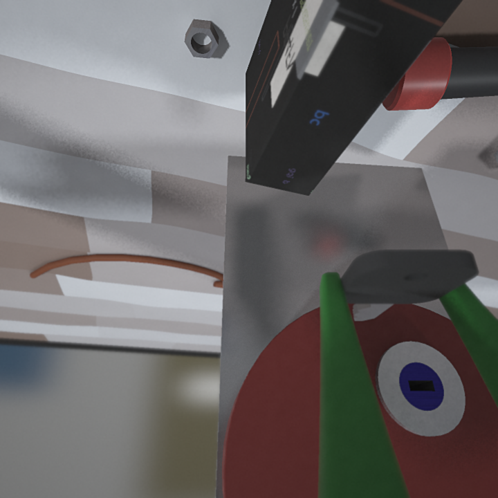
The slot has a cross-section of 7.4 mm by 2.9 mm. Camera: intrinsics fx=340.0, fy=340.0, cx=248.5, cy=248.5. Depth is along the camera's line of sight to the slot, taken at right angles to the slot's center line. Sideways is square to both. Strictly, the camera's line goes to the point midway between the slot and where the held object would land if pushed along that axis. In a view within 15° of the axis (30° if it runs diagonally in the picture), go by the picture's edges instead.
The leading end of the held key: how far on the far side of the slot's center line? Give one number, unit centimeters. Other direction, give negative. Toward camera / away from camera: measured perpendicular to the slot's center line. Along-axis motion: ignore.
-1.08

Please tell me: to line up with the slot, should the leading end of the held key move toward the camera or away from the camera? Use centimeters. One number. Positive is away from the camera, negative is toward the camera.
1.08

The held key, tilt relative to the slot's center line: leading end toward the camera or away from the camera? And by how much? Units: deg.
away, 6°

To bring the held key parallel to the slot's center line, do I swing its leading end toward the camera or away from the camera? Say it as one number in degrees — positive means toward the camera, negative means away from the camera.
6

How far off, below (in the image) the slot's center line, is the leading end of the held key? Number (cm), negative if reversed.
-2.32

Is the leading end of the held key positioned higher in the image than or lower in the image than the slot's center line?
higher
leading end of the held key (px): (357, 316)
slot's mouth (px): (421, 385)
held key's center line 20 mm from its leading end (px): (383, 294)
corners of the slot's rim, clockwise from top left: (407, 380), (432, 380), (435, 391), (410, 391)
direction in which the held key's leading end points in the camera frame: [0.00, 0.43, 0.90]
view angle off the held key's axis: 22°
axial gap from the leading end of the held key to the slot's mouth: 0.88 cm
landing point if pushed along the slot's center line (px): (347, 325)
